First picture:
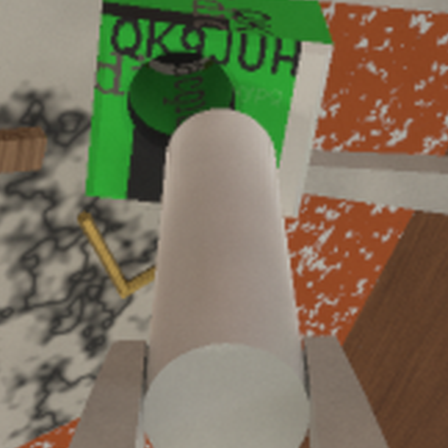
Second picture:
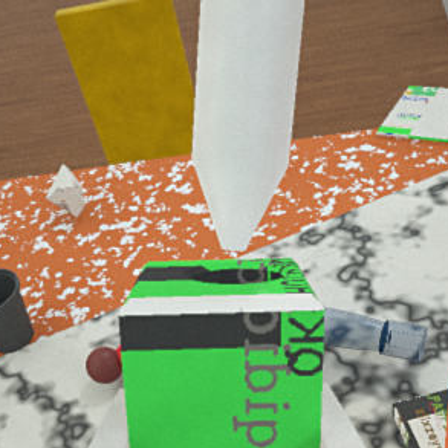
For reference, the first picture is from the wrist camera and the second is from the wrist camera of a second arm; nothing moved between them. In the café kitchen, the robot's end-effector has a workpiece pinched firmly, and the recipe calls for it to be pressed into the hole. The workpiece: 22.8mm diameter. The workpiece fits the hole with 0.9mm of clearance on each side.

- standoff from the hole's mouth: 8 mm
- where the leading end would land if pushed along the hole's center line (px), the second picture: [234, 279]
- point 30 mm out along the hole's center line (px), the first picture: [185, 166]
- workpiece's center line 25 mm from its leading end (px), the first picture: [221, 169]
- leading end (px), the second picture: [233, 249]
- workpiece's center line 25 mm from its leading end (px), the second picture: [241, 141]
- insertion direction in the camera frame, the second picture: [0.02, 0.94, 0.35]
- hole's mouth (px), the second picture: [237, 272]
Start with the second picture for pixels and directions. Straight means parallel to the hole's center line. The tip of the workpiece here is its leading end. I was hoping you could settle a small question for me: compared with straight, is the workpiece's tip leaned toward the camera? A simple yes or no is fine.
Yes
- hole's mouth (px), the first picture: [181, 105]
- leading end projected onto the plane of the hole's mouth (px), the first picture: [218, 113]
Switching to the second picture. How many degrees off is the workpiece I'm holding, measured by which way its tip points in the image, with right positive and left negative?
-5.6°
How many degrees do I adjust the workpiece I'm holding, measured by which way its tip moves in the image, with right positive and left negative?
5.6°
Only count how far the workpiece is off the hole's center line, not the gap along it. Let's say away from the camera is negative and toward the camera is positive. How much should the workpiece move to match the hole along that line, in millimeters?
-9 mm
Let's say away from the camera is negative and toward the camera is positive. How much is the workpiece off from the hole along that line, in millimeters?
+9 mm
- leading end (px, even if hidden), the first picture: [220, 128]
